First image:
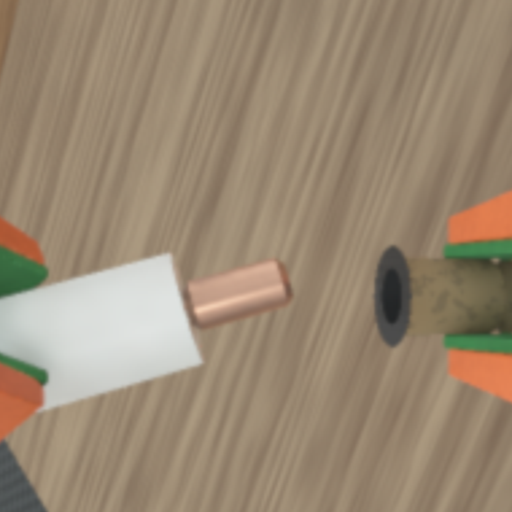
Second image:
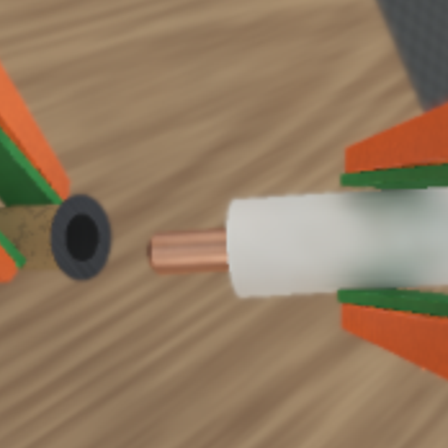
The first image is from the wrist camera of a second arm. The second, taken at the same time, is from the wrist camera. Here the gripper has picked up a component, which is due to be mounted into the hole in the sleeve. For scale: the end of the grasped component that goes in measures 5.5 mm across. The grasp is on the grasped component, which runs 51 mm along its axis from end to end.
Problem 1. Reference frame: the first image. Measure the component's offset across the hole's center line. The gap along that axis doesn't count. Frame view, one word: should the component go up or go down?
down
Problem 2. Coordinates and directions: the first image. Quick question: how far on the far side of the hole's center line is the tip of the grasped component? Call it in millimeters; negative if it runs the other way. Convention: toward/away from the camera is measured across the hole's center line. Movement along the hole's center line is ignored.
1.3
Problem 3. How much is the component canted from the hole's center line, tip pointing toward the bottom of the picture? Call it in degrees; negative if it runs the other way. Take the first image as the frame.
-16
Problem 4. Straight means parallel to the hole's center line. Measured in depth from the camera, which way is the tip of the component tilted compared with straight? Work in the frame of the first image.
Toward the camera
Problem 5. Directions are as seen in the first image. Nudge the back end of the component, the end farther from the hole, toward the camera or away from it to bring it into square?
Toward the camera
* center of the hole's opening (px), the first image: (392, 296)
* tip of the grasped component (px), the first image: (288, 279)
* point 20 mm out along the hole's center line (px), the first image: (211, 296)
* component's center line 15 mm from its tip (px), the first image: (149, 318)
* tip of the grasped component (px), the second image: (152, 254)
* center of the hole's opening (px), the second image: (82, 237)
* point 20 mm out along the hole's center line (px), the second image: (209, 235)
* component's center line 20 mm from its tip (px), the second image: (309, 243)
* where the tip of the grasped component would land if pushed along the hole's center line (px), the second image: (80, 254)
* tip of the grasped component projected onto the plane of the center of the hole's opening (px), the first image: (387, 280)
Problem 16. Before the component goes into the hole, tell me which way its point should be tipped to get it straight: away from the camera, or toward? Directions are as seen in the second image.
Away
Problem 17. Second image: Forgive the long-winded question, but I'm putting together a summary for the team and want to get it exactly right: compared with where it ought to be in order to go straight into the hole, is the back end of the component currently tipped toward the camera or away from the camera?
Away
